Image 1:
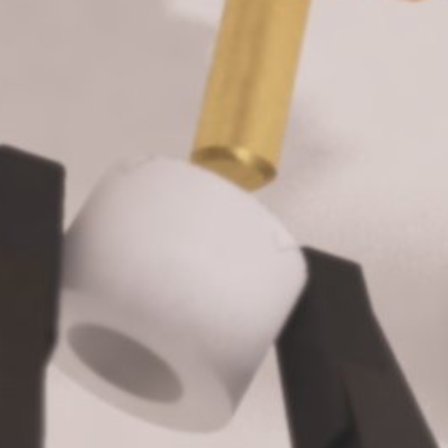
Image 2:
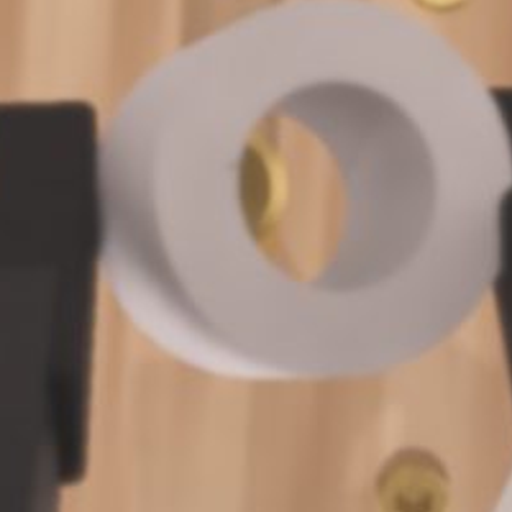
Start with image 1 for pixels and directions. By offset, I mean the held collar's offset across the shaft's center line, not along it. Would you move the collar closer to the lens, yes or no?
No
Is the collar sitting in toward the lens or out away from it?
in
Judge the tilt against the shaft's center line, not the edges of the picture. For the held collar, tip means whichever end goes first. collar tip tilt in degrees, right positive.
16
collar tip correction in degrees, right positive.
-16
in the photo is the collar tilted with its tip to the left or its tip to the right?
right
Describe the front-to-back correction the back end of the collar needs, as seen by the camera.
Leaning away from the camera
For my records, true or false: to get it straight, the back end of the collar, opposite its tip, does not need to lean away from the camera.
False
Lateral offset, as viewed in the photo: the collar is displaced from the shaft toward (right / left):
Left
